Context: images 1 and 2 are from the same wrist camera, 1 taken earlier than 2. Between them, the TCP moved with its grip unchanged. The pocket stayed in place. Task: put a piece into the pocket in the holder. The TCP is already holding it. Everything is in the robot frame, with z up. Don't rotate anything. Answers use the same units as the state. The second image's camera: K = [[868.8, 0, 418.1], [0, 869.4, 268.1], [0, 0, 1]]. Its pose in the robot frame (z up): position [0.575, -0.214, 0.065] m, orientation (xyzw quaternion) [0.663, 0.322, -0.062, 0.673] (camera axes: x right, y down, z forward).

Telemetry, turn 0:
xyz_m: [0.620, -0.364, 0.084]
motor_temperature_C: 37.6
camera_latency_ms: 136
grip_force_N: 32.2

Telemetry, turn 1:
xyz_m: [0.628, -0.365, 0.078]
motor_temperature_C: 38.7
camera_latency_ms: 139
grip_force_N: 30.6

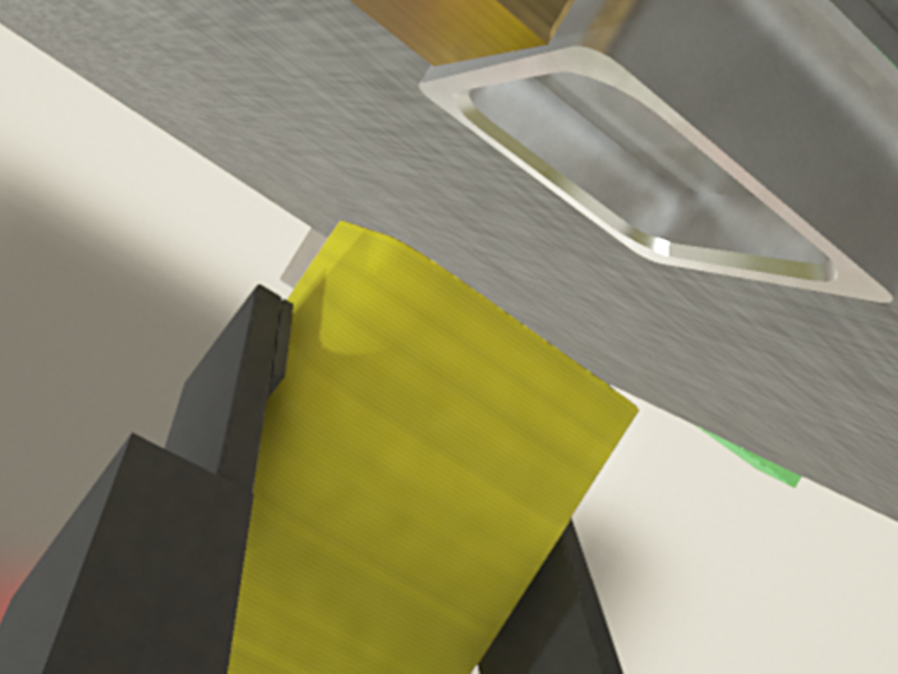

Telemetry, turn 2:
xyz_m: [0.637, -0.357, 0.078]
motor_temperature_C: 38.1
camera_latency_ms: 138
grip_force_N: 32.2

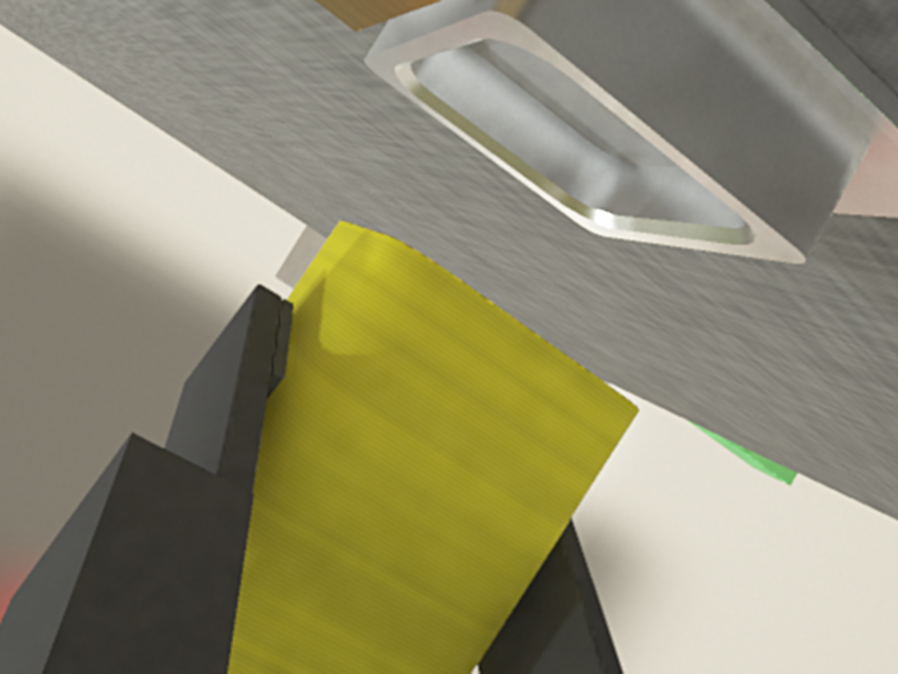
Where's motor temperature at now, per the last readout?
38.1 C

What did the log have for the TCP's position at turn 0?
[0.620, -0.364, 0.084]

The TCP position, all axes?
[0.637, -0.357, 0.078]

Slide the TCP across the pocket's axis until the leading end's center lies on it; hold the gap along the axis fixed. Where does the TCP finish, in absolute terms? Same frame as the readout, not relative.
[0.633, -0.353, 0.078]

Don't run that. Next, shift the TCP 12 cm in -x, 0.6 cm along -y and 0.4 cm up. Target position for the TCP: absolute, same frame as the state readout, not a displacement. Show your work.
Now at [0.637, -0.357, 0.078]
Move by [-0.120, -0.006, 0.004]
x: 0.637 - 0.120 = 0.517
y: -0.357 - 0.006 = -0.363
z: 0.078 + 0.004 = 0.082
=> [0.517, -0.363, 0.082]
